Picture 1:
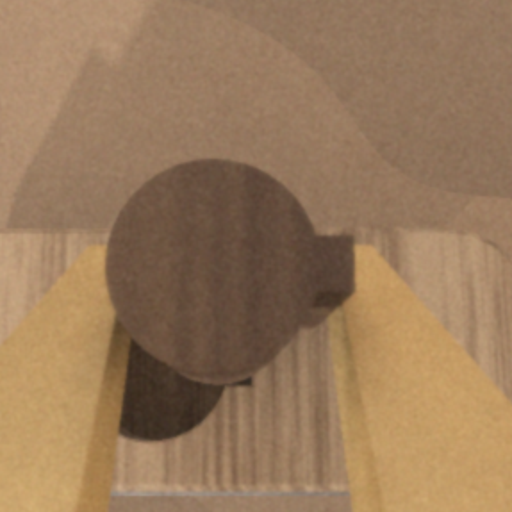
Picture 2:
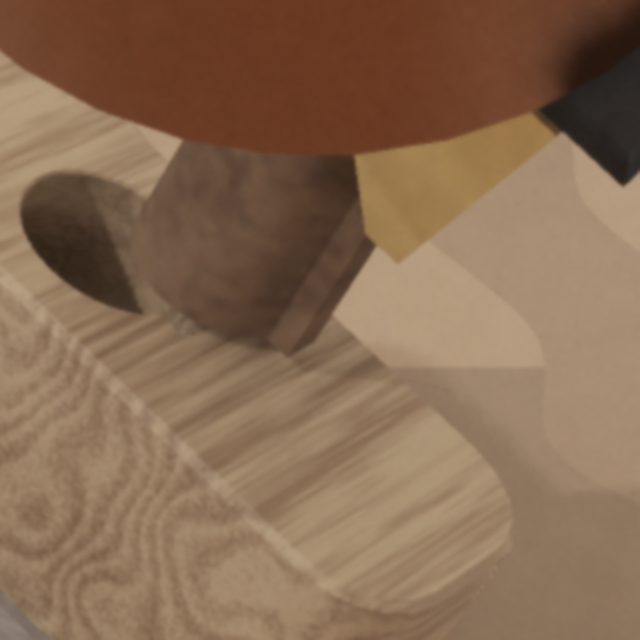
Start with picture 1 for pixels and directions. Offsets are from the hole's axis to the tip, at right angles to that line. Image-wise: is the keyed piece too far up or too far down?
Too far up

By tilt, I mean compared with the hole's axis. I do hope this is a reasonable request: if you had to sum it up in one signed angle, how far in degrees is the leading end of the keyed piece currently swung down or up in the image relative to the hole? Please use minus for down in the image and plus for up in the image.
+2°

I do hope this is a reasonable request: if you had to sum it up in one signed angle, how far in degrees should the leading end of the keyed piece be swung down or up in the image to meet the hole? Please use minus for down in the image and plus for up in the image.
-2°

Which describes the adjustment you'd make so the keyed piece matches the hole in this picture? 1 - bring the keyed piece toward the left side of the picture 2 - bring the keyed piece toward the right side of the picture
1

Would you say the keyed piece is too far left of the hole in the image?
No

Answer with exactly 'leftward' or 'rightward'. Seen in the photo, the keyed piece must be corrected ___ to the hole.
leftward
